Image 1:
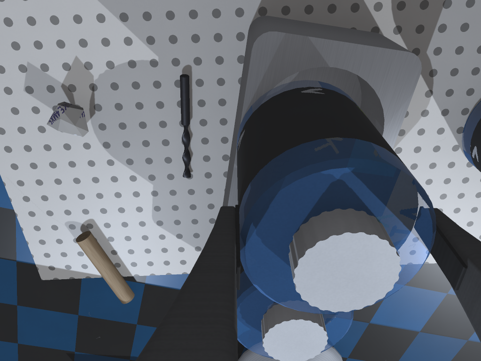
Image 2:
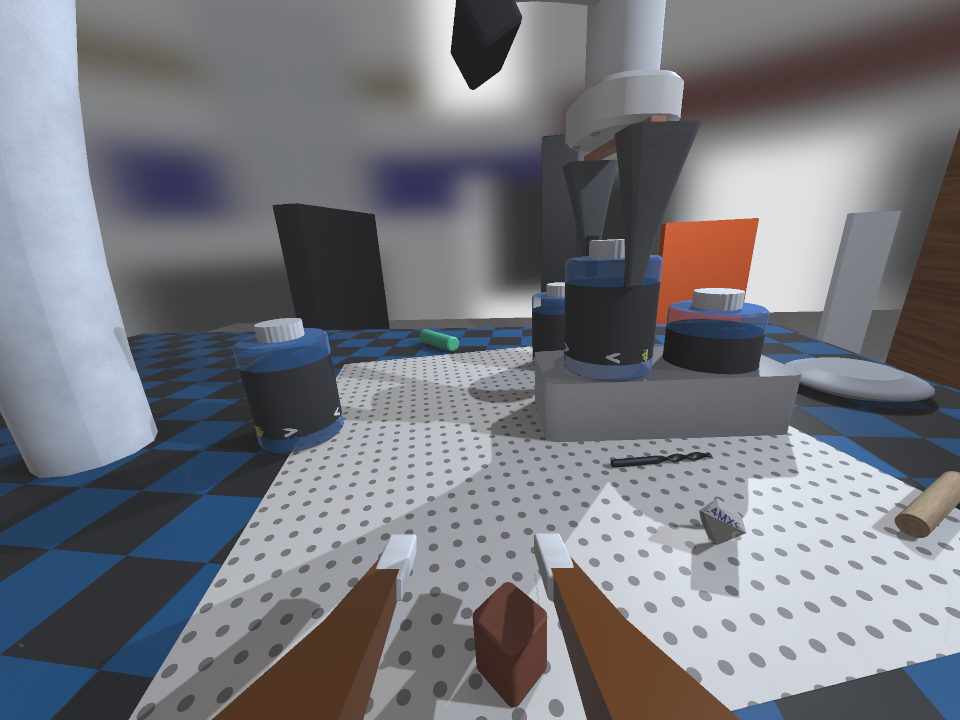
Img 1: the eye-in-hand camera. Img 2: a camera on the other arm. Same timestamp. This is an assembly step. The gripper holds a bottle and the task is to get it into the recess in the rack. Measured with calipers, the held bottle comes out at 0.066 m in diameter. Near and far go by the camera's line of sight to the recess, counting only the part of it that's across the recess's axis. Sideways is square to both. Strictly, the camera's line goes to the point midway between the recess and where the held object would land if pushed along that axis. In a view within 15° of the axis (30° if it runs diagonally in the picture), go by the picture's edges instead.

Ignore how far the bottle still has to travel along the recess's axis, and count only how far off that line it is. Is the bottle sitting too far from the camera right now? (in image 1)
Yes

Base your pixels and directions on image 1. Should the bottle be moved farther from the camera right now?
No

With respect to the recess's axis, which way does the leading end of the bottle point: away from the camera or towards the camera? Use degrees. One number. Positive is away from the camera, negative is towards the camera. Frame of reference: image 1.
0

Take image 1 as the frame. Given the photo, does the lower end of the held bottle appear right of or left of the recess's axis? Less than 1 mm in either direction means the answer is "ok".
left
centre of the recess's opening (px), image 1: (318, 132)
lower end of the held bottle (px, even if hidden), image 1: (300, 142)
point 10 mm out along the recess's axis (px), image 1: (321, 141)
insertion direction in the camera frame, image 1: [-0.02, -0.50, 0.86]
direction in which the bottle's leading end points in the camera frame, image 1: [-0.02, -0.50, 0.86]
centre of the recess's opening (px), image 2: (595, 364)
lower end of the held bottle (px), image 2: (605, 366)
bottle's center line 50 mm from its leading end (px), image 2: (609, 304)
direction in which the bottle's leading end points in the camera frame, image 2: [0.05, 0.95, 0.31]
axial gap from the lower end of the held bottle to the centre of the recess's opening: 0.0001 m
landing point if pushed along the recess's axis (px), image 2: (605, 366)
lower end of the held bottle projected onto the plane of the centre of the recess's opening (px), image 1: (300, 142)
